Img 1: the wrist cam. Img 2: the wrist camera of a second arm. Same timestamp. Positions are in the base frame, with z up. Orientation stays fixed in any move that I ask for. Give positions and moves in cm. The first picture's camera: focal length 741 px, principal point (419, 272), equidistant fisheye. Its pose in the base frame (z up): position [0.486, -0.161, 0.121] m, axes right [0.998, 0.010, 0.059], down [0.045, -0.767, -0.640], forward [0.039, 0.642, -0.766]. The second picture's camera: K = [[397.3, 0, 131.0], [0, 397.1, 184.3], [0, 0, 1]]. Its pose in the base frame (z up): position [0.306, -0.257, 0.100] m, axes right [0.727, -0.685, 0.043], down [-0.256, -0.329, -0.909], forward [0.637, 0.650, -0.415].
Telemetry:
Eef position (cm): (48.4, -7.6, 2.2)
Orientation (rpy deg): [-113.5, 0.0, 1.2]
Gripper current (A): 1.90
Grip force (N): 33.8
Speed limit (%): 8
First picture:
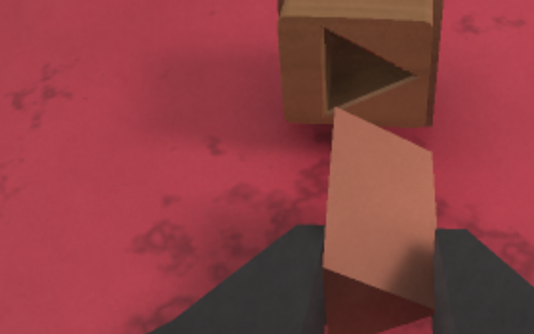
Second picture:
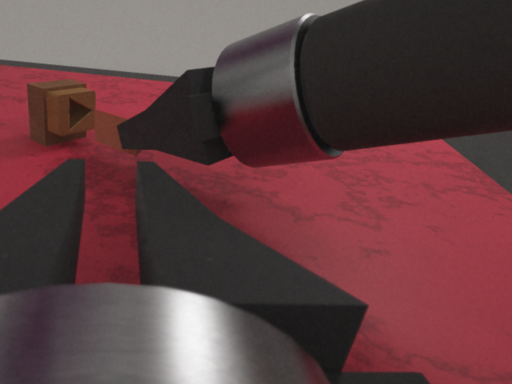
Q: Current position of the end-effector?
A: (48.4, -7.6, 2.2)
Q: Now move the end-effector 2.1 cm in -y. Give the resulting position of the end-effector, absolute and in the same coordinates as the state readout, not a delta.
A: (48.4, -9.7, 2.2)
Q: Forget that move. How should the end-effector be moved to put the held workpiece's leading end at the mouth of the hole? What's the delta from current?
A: (-0.4, 2.2, 0.3)
